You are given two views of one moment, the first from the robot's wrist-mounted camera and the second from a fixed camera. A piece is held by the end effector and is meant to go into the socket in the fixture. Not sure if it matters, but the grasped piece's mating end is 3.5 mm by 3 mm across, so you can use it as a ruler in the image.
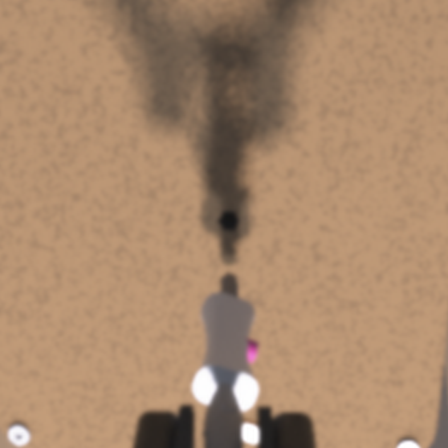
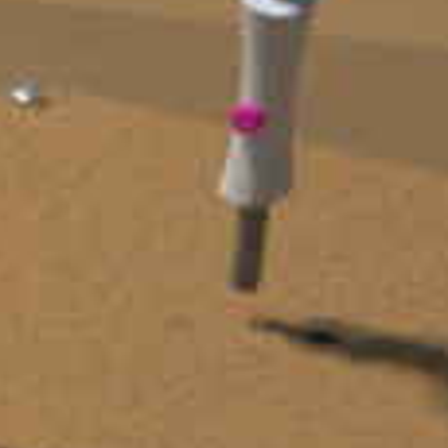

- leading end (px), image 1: (229, 280)
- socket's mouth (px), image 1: (228, 220)
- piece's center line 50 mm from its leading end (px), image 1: (224, 427)
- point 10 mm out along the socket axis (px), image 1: (224, 240)
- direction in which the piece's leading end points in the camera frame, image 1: [0.02, -0.46, 0.89]
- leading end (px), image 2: (244, 286)
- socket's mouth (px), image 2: (322, 337)
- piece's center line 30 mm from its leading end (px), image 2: (272, 67)
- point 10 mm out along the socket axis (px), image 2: (335, 264)
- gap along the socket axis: 4.6 mm
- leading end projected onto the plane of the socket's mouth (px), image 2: (238, 319)
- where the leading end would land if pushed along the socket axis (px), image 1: (231, 270)
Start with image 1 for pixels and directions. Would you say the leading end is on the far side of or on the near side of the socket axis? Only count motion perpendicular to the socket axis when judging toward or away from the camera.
far side
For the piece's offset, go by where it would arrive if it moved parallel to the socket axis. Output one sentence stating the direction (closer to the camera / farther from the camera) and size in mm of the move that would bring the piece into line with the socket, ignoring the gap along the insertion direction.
Move it 9.8 mm closer to the camera.
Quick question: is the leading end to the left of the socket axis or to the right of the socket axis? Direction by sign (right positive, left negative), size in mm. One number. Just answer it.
2.1
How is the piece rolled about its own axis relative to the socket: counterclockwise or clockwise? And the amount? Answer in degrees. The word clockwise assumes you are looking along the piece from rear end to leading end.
Can't tell exactly from this view: probably between 27.0 deg clockwise and 4.0 deg counterclockwise. I'd look again from closer, or from another side.
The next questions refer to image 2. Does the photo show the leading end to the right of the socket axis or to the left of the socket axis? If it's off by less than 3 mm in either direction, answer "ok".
left
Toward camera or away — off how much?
1.0 mm away from the camera.
